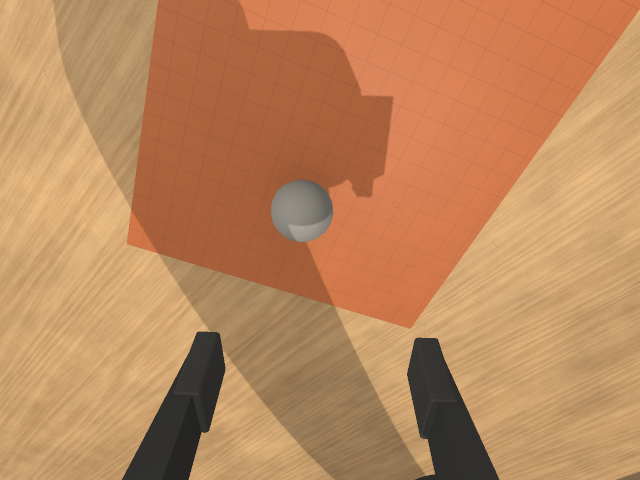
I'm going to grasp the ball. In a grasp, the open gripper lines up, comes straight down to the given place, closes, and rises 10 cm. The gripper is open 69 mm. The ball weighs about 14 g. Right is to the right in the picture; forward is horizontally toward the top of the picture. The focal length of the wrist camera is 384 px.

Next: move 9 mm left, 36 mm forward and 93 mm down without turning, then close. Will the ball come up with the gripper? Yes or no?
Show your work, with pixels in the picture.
Open fingertips: [236, 163] and [369, 166]
Their height above the table: 21 mm
Way in: clear.
Between the pads: nothing. They close 3 mm to the side of it.
Answer: No

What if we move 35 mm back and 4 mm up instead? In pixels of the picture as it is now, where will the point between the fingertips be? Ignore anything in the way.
[316, 419]

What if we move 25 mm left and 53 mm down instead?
[268, 267]
